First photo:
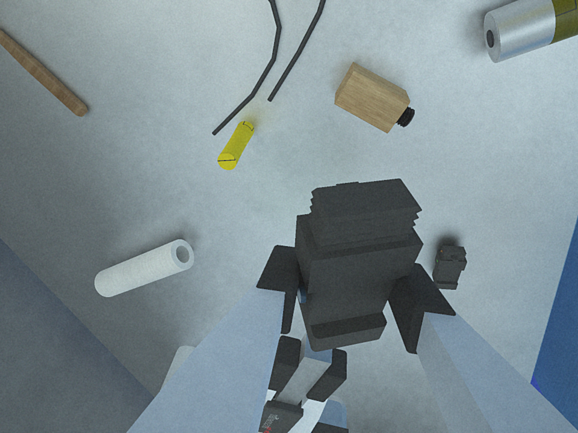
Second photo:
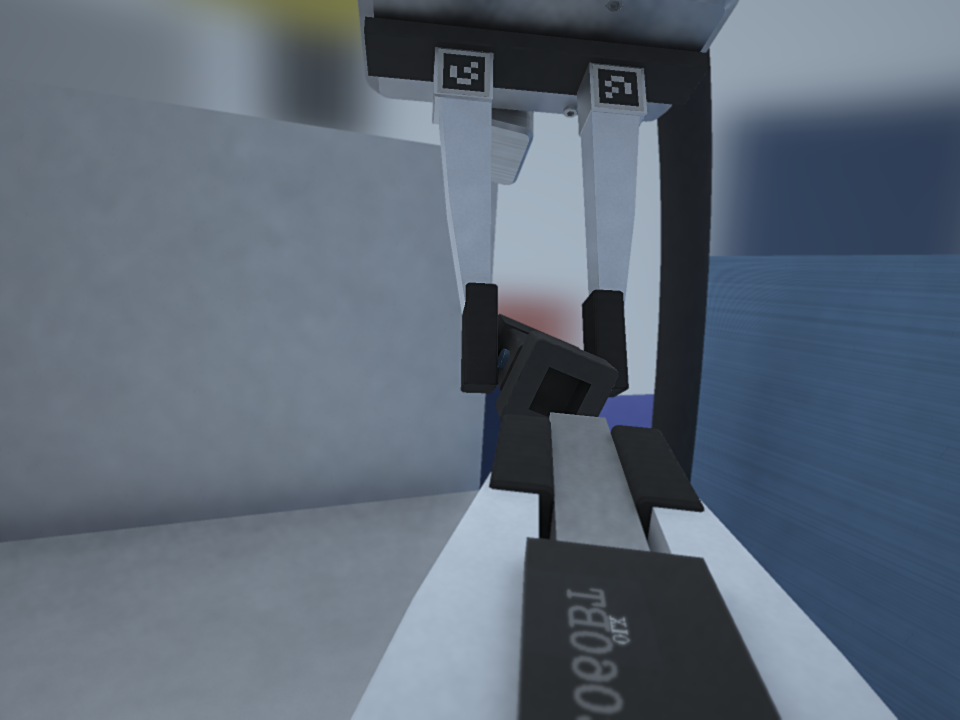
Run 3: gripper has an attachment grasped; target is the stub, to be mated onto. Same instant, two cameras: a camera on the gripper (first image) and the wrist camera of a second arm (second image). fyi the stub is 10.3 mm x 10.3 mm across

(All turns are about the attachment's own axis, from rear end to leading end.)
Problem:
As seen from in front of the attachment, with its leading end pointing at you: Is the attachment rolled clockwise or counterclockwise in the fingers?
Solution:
Clockwise
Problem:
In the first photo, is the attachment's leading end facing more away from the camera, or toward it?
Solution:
Away
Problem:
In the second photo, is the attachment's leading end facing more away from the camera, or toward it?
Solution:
Toward
